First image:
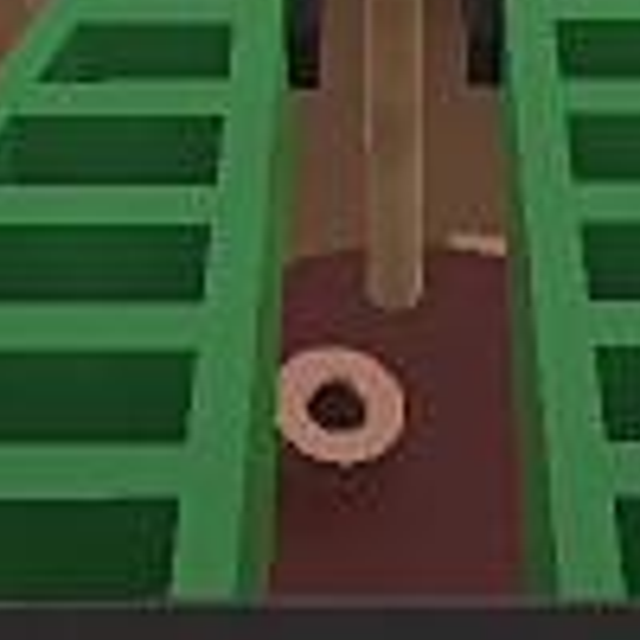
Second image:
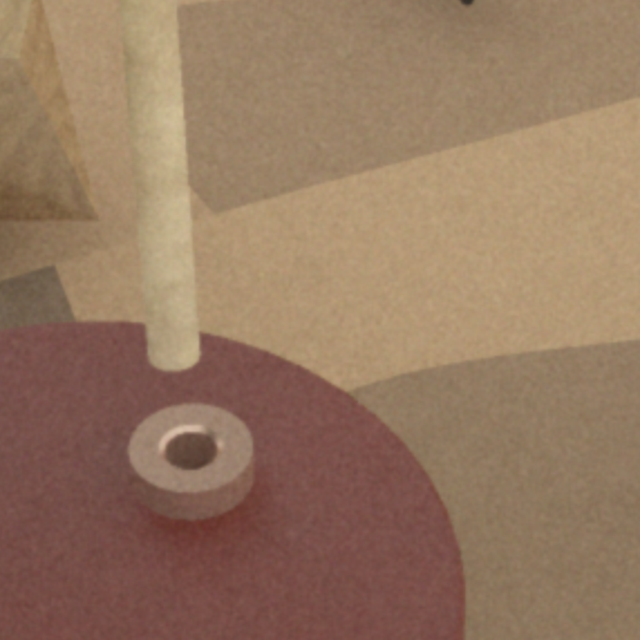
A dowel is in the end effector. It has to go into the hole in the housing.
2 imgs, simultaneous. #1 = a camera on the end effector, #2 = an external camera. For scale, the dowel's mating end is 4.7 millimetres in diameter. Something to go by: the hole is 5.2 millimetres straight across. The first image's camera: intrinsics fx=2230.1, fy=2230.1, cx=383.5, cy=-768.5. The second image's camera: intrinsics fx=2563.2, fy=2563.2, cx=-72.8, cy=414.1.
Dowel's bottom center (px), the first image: (395, 288)
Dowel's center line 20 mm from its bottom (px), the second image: (160, 168)
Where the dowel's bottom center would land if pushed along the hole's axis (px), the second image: (181, 470)
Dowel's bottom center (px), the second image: (174, 355)
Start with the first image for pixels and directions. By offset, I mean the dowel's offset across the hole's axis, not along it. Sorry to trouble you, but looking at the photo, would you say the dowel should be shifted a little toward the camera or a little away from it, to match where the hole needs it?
away
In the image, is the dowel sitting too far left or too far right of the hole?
Right
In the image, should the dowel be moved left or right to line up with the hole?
Left
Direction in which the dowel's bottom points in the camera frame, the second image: [0.12, 0.80, 0.58]
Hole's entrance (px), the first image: (337, 403)
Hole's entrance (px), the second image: (190, 447)
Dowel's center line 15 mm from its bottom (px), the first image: (394, 152)
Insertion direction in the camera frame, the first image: [-0.14, 0.92, 0.36]
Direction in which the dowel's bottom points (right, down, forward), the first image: [0.01, 0.93, 0.36]
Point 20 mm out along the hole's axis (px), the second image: (181, 294)
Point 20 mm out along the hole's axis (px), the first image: (369, 232)
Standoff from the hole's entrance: 15.2 mm
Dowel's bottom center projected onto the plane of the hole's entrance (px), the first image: (370, 418)
